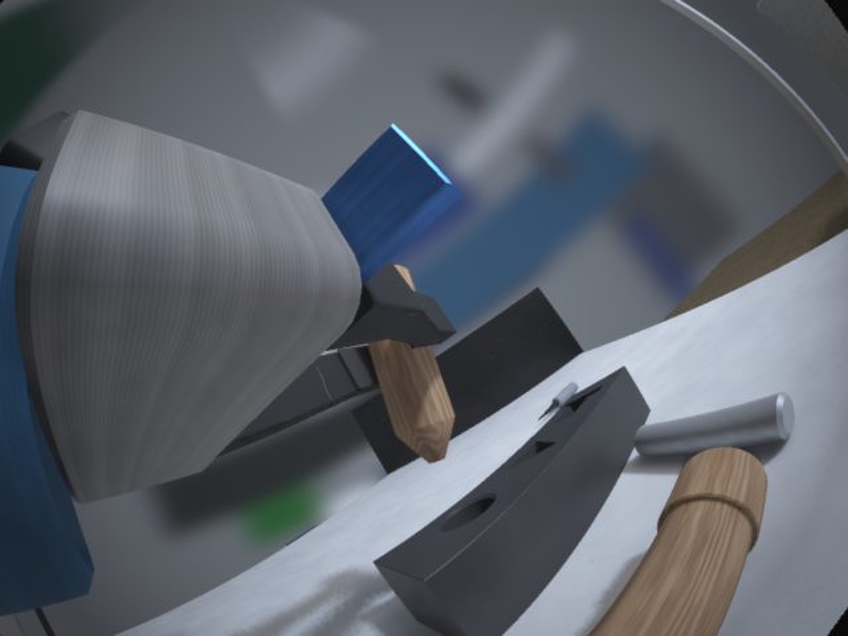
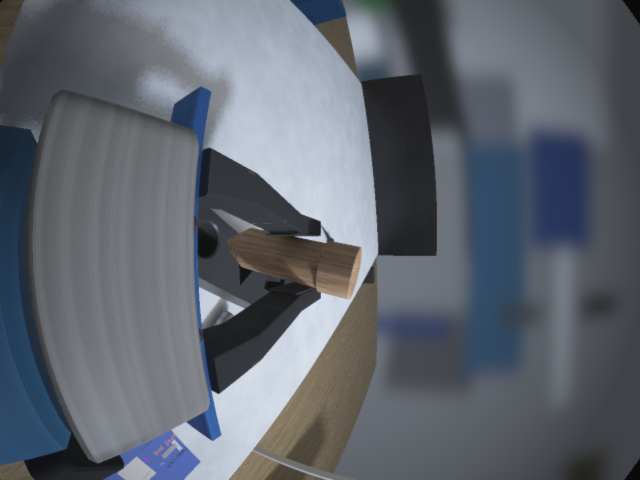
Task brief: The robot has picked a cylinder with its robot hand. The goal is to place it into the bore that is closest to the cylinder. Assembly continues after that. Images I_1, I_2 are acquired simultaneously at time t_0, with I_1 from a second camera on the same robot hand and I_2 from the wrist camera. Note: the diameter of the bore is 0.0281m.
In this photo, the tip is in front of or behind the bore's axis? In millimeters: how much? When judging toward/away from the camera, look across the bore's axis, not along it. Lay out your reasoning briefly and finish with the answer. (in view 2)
View 2: tip at [230, 243], bore at [206, 239]
View 1: tip at [437, 460], bore at [466, 512]
Let g be the gap along the axis, d the offset away from view 2's camera, and s the offset downward in view 2
s ≈ 2.6 mm
In view 2 it looks 17.1 mm out along the axis: 0.64 g + 0.76 d - 0.01 s = 17.1
In view 1 it looks 26.6 mm out along the axis: 0.96 g + 0.24 d - 0.15 s = 26.6
Solving: g = 28.5 mm, d = -1.4 mm
Answer: In front, 1.4 mm
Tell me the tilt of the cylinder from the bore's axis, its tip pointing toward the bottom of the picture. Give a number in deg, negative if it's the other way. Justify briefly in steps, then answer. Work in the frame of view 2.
Tip at [230, 243]
50 mm back along its center line: [293, 258]
If it were straight, that would be at [290, 243]
The difference has a component of 15.8 px toward the bottom of the picture
At about 1.63 px/mm, that's 15.8 / 1.63 = 9.7 mm
Its back end leans asin(9.7 / 50) = 11° that way, so its tip points toward the top of the picture
Answer: -11
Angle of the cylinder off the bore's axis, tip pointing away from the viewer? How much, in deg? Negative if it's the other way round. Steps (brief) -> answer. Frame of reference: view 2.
Tip at [230, 243]
50 mm back along its center line: [293, 258]
If it were straight, that would be at [290, 243]
The difference has a component of 4.4 px away from the viewer
At about 0.82 px/mm, that's 4.4 / 0.82 = 5.4 mm
Its back end leans asin(5.4 / 50) = 6° that way, so its tip points toward the viewer
Answer: -6
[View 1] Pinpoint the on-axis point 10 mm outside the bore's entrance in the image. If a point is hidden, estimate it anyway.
[455, 494]
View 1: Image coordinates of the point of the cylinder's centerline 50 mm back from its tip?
[402, 356]
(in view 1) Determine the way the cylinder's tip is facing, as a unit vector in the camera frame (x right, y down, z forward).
[0.31, 0.90, -0.31]
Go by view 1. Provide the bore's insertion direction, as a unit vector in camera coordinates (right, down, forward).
[0.51, 0.81, -0.30]
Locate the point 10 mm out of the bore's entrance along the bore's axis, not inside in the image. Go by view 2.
[215, 239]
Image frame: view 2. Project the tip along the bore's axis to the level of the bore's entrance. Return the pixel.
[205, 242]
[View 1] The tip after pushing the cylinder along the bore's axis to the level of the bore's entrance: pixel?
[469, 512]
